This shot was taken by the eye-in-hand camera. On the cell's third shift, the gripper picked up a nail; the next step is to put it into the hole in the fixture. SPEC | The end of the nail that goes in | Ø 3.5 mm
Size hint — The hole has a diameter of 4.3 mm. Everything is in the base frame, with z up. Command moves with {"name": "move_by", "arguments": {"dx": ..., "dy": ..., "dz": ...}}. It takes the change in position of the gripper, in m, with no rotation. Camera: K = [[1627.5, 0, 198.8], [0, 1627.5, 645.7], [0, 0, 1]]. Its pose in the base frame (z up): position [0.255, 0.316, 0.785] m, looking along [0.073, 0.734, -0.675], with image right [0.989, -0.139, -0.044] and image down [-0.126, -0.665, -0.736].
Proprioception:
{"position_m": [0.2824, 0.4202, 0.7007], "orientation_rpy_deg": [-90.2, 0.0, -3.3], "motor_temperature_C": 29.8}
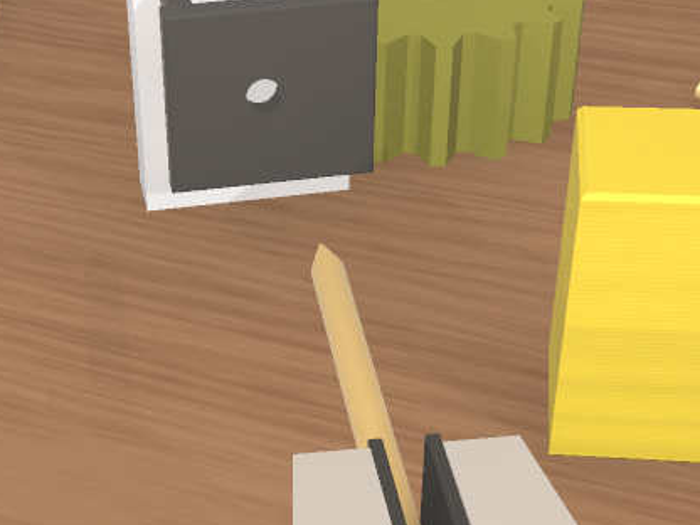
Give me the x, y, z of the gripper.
[0.2824, 0.4202, 0.7007]
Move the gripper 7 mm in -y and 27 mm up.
{"name": "move_by", "arguments": {"dx": 0.0000, "dy": -0.0070, "dz": 0.0270}}
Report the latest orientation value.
[-90.2, 0.0, -3.3]
